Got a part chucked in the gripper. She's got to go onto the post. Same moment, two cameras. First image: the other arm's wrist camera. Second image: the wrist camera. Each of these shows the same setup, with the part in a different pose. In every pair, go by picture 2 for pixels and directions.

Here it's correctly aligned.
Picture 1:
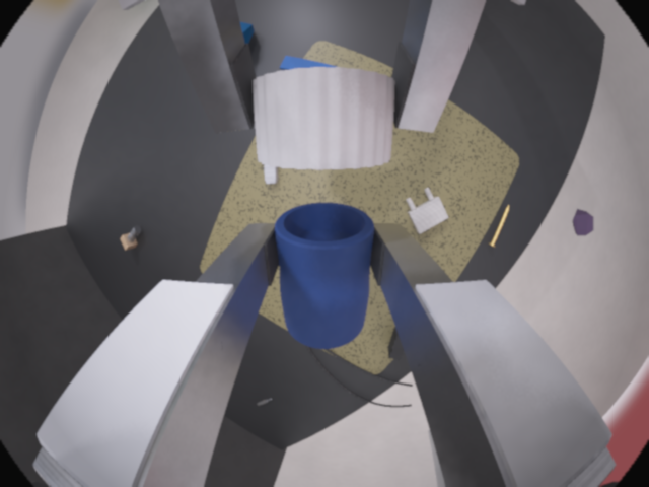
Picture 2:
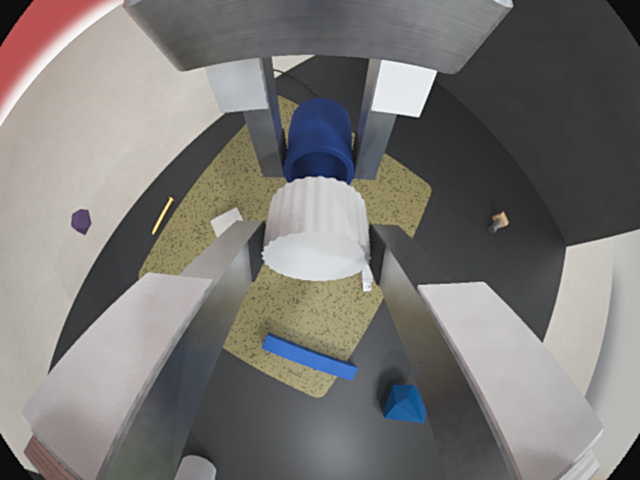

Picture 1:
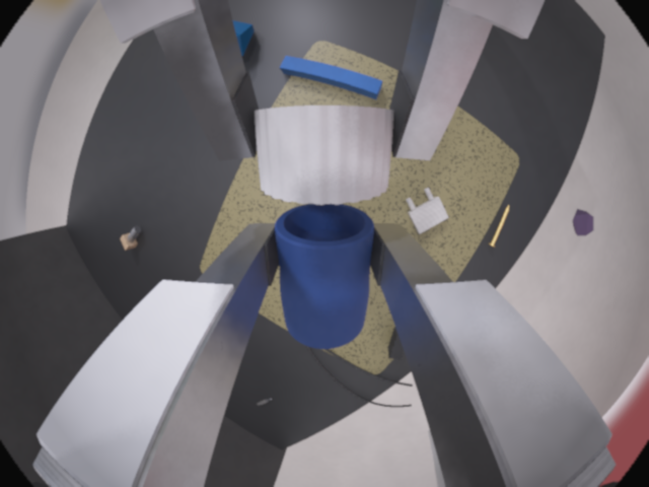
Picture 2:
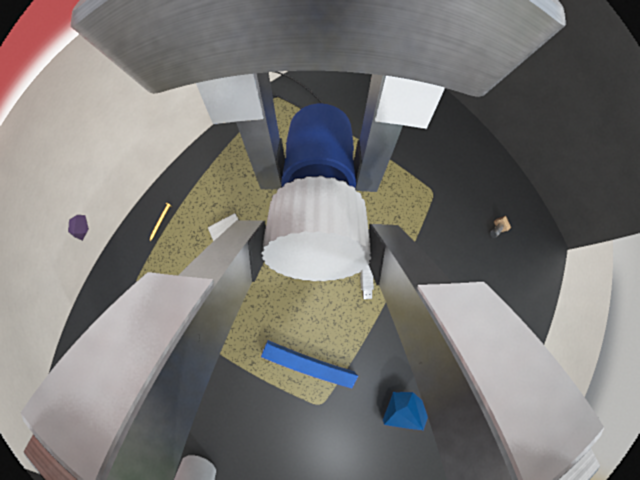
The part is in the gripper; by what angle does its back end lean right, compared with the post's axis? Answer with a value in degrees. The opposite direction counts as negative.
0
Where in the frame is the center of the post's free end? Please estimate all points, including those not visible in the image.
(318, 187)
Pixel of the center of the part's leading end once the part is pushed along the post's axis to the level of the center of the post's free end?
(318, 187)
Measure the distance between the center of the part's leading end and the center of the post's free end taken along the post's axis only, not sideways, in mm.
17.9

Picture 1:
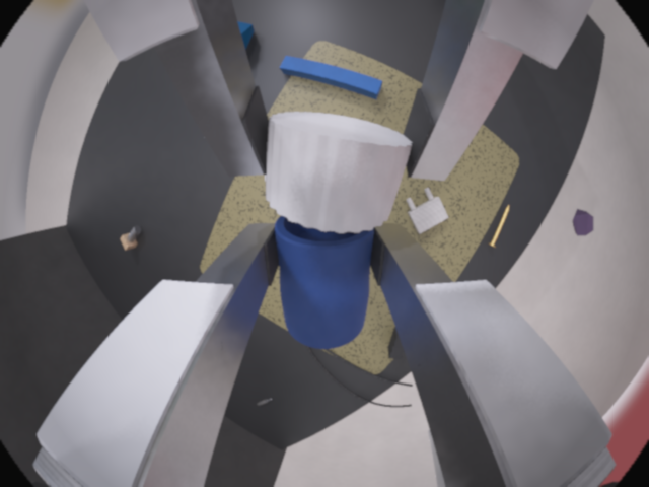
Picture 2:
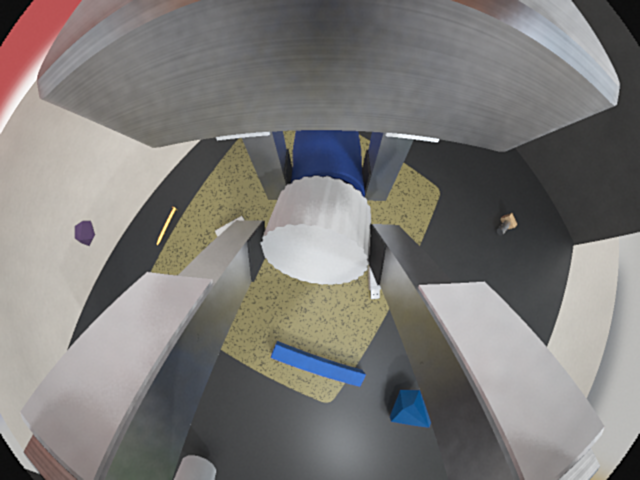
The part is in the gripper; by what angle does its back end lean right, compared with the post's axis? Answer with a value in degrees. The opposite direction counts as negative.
-9
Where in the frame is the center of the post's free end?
(327, 198)
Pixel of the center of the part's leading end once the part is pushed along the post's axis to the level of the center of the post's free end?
(323, 196)
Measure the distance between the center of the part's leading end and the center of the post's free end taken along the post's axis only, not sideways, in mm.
12.2

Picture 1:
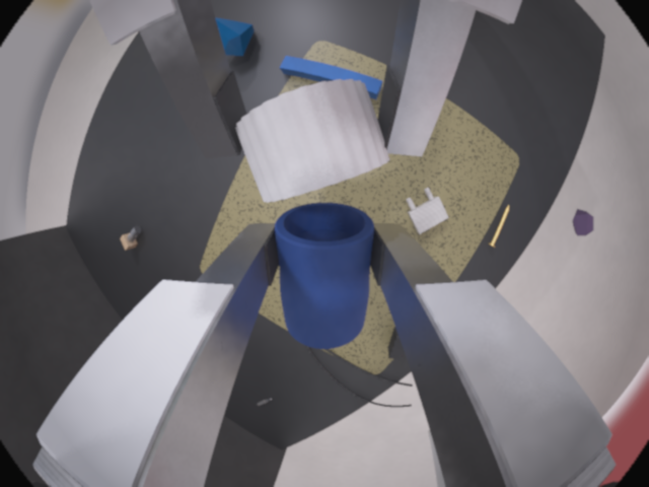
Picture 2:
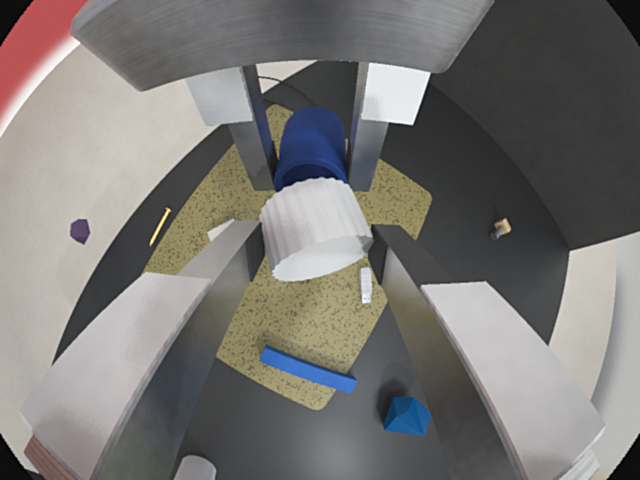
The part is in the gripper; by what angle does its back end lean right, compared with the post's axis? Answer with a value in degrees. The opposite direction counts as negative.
+19
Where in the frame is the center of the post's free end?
(310, 187)
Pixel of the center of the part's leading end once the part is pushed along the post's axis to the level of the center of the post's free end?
(309, 184)
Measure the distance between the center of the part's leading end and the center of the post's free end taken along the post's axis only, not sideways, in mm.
20.3

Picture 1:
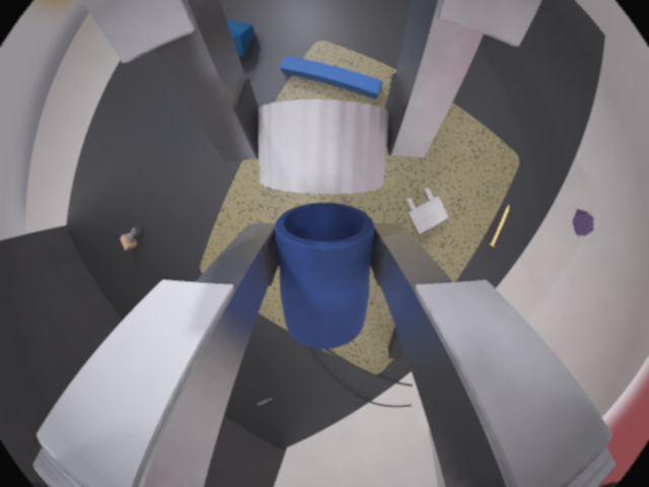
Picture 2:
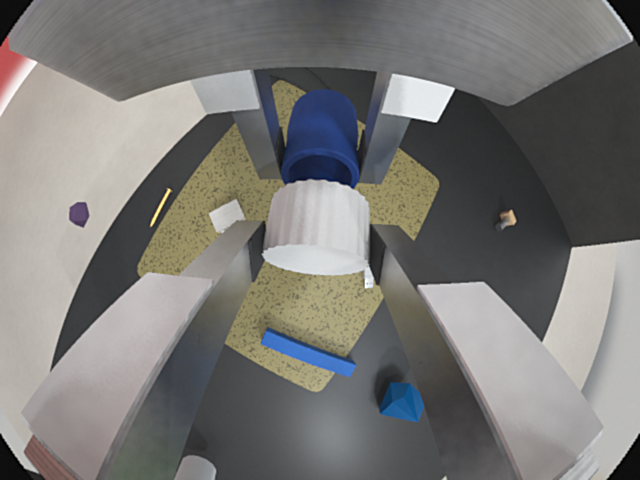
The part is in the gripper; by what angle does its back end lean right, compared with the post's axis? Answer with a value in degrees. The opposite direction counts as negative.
-2
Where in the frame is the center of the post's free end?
(319, 178)
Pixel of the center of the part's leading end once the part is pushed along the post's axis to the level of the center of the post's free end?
(321, 183)
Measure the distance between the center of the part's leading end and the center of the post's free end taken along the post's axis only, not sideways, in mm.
17.6
